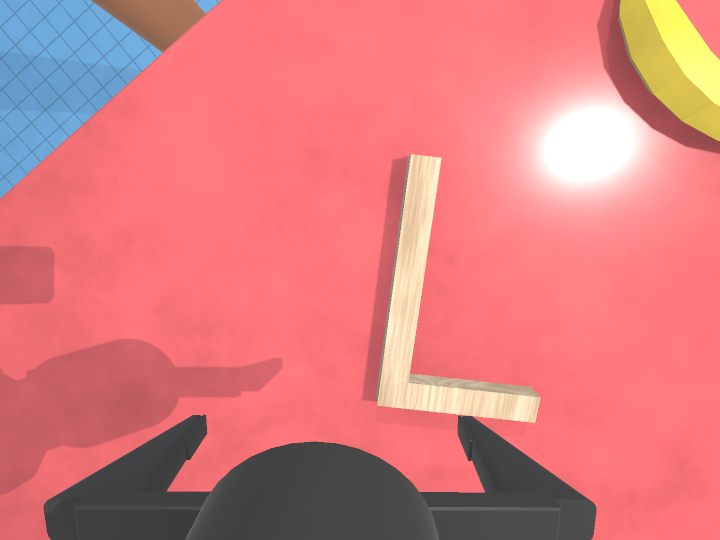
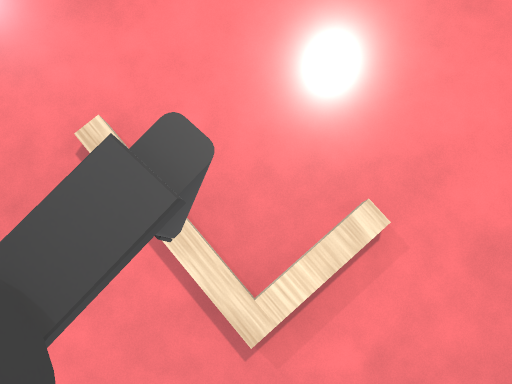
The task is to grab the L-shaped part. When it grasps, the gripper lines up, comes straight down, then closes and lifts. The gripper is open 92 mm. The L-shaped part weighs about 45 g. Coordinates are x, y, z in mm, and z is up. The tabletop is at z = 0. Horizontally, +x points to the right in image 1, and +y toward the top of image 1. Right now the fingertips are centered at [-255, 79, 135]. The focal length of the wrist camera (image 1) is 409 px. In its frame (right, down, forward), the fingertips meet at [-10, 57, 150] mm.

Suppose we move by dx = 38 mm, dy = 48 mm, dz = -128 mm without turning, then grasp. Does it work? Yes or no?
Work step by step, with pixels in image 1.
Open fingertips: [332, 249] and [473, 250]
Their height above the table: 7 mm
Way in: clear.
The fingers overlap it by 9 mm from their tips.
Width at the pads: 18 mm
Once gripped, the pads press on it head-on.
Weight: about 45 g
Center of mass: [429, 326], 53 mm horizontally from the middle of where it's gripped
The pads can hold that.
Answer: Yes
